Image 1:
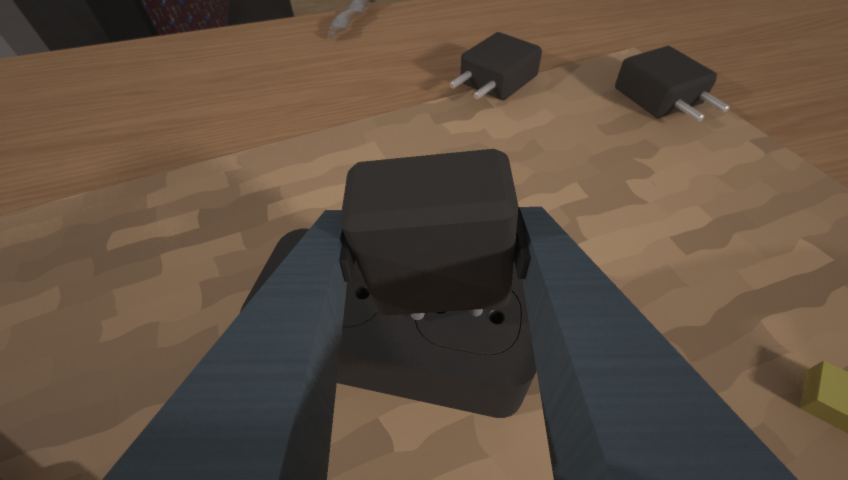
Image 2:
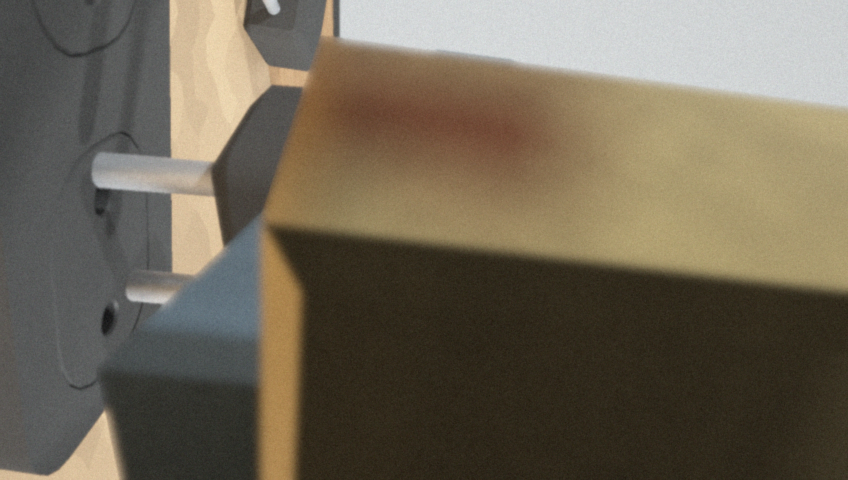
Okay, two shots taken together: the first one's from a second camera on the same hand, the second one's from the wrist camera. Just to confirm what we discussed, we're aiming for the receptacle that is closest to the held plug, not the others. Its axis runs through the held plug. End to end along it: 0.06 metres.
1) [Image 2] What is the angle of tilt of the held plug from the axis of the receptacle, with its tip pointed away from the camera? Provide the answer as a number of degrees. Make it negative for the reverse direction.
4

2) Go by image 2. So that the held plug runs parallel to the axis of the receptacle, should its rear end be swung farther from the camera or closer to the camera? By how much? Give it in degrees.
farther, 4°
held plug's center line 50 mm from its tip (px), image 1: x=430, y=211
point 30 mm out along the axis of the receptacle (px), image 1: x=473, y=258
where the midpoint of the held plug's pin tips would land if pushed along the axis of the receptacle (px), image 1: x=446, y=317
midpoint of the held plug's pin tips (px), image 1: x=446, y=312

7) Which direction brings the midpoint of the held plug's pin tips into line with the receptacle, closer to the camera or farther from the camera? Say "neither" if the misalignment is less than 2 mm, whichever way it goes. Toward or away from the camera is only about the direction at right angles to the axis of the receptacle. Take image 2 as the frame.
farther

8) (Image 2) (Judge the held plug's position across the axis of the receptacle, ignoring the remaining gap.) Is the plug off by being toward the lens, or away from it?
Toward the lens, 6 mm.
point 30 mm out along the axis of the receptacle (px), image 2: x=318, y=291
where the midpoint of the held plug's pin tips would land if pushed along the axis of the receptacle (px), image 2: x=92, y=227
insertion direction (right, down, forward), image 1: [0.03, 0.63, 0.78]

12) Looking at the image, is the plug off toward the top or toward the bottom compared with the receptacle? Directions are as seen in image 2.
It's off toward the top of the image.
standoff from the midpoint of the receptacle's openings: 3 mm
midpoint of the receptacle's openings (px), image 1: x=468, y=311
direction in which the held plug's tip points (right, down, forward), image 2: [-0.99, -0.09, 0.06]
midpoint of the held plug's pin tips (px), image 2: x=114, y=230
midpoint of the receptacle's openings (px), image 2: x=107, y=260
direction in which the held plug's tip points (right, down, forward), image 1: [0.12, 0.61, 0.78]

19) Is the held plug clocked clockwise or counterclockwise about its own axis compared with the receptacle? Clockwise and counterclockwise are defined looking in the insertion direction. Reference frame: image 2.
counterclockwise

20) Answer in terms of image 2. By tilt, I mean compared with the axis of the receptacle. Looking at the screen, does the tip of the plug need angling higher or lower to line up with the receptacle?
Higher

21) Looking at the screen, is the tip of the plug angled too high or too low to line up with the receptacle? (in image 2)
Too low
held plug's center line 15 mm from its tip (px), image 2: x=225, y=240

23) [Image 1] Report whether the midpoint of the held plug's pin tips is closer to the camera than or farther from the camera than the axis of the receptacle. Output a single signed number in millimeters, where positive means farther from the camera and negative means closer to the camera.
-3
